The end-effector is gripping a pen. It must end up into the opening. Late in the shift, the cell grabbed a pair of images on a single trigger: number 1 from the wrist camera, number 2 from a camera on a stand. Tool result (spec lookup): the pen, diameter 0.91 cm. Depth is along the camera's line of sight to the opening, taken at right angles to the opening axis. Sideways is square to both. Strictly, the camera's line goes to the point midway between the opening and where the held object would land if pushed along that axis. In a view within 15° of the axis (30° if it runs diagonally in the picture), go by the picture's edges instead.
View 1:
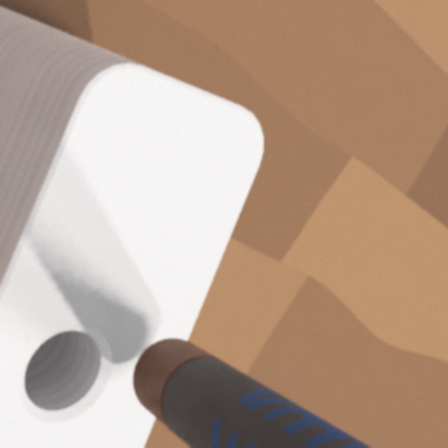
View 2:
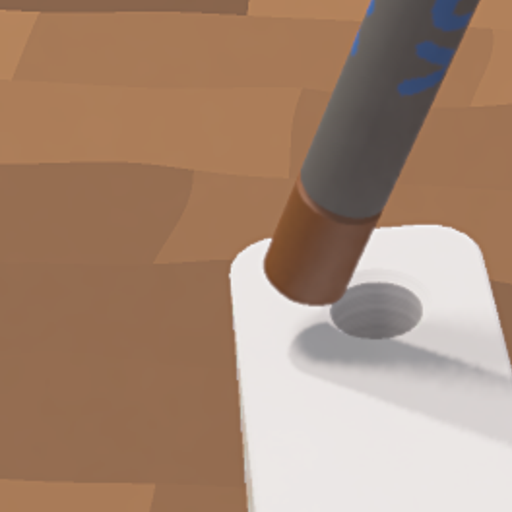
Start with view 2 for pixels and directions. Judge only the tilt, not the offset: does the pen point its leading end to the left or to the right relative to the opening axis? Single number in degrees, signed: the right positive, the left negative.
-20

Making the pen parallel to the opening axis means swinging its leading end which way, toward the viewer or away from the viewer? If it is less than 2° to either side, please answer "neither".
toward

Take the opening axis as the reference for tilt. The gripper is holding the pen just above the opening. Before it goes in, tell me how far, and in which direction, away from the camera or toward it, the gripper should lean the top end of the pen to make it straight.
7 degrees, away from the camera

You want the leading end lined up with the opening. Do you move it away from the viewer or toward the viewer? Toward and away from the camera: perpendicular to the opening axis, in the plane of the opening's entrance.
away

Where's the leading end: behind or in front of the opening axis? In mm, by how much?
5.2 mm in front

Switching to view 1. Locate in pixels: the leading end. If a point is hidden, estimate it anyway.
(167, 375)

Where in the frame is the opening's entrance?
(66, 374)

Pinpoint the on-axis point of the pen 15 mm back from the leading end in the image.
(207, 403)

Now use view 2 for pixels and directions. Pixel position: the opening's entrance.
(376, 303)

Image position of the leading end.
(302, 280)

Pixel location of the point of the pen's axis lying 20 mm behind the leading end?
(364, 138)

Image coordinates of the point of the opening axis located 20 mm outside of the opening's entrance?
(373, 148)

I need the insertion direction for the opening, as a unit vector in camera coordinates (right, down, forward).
[0.01, 0.77, 0.64]

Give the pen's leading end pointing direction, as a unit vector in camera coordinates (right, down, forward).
[-0.32, 0.66, 0.67]

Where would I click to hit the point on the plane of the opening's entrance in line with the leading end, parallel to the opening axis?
(304, 336)

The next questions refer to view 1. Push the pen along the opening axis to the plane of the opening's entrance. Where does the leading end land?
(136, 350)

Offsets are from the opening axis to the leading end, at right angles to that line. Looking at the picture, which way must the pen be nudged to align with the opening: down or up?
Down

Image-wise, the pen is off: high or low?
High
